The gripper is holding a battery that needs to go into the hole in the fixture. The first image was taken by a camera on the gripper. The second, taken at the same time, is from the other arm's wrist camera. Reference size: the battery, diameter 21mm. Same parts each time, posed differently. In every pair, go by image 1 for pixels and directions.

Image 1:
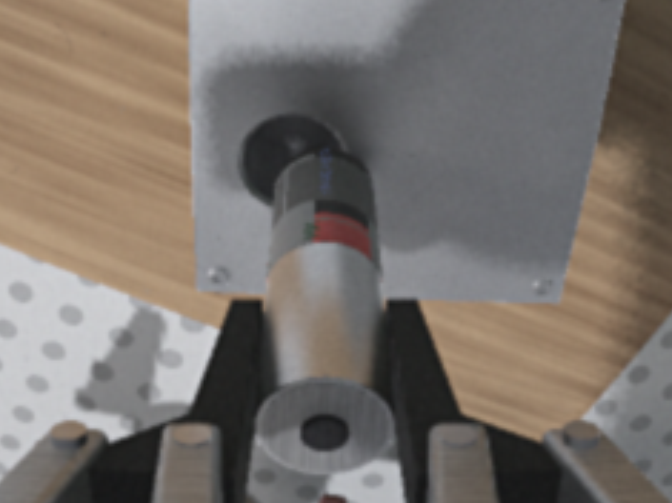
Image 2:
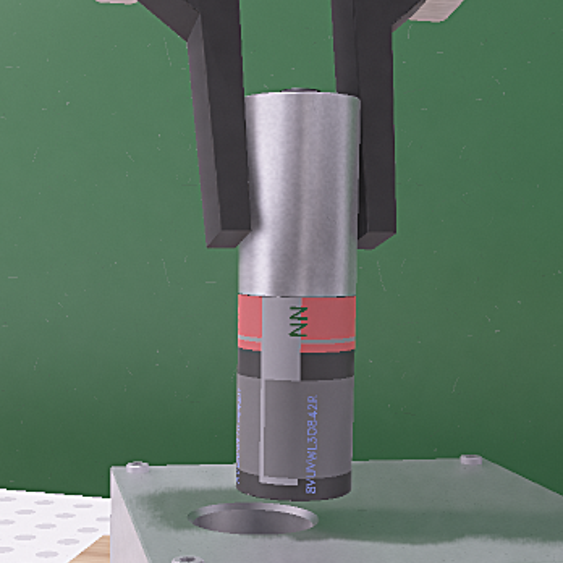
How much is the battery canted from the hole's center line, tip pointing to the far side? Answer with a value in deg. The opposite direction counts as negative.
0

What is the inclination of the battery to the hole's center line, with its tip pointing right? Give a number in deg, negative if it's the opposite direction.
0

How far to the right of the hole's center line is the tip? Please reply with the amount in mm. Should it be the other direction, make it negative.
6.7

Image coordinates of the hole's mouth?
(293, 163)

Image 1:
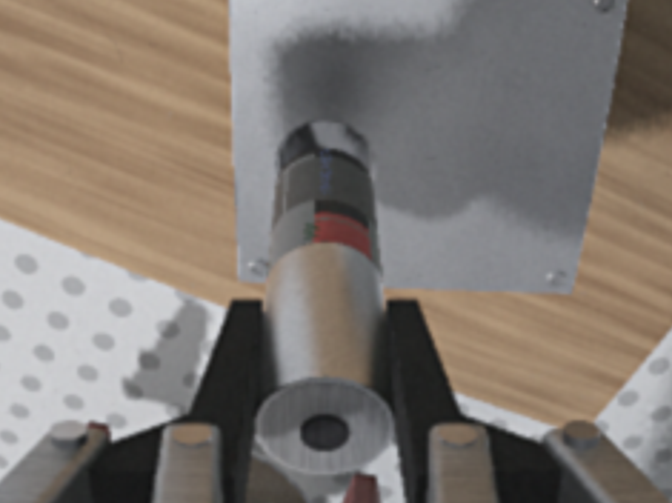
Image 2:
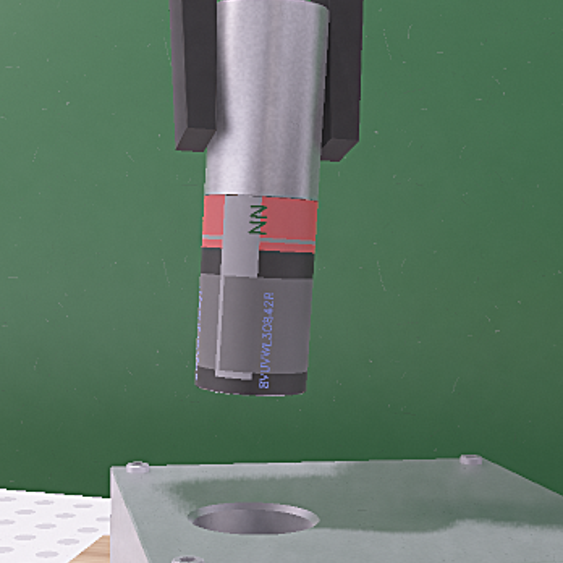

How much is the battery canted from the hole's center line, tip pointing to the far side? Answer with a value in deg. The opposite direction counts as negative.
0

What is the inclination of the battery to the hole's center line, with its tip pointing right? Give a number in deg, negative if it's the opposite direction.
-2

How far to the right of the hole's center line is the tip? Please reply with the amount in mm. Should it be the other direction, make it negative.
0.1

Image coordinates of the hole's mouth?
(325, 165)

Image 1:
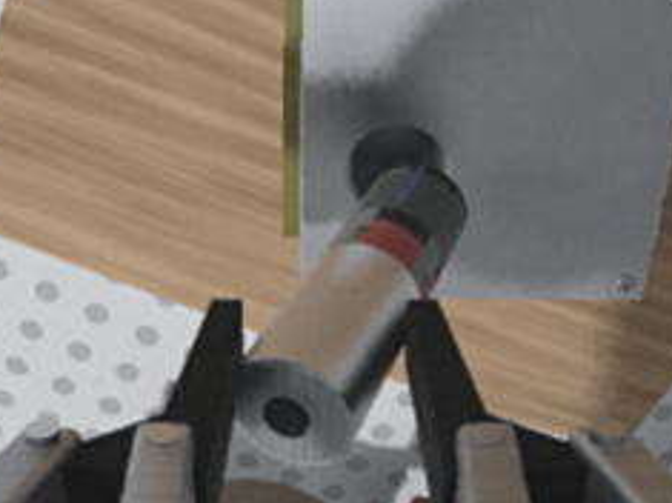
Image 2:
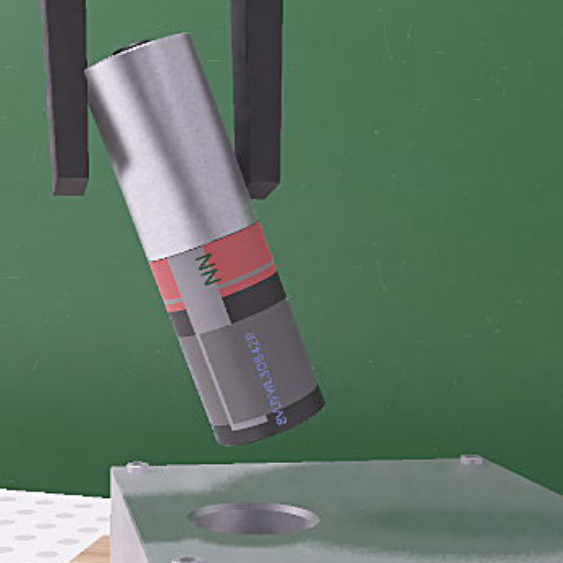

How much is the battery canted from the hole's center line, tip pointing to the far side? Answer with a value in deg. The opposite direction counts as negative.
5

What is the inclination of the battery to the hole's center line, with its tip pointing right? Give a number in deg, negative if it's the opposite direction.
21

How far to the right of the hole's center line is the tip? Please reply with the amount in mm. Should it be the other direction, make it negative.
3.1

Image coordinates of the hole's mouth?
(398, 170)

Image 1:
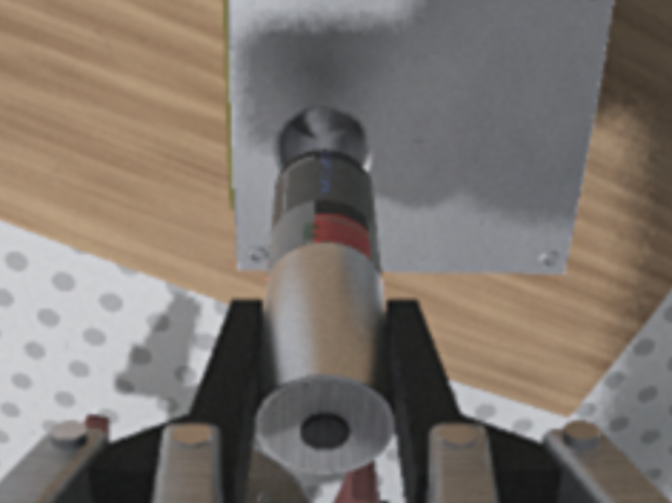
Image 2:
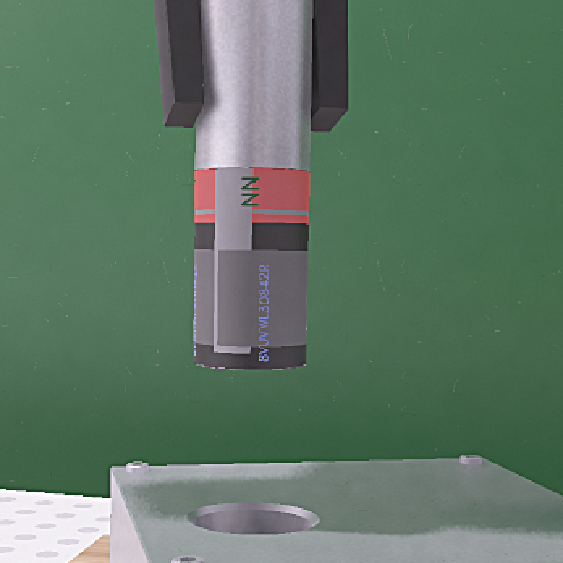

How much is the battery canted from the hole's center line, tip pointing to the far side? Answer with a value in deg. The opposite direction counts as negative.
1

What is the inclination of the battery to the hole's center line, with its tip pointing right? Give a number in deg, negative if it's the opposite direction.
0

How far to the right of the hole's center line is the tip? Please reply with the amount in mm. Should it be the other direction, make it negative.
0.1

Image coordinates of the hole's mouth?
(323, 151)
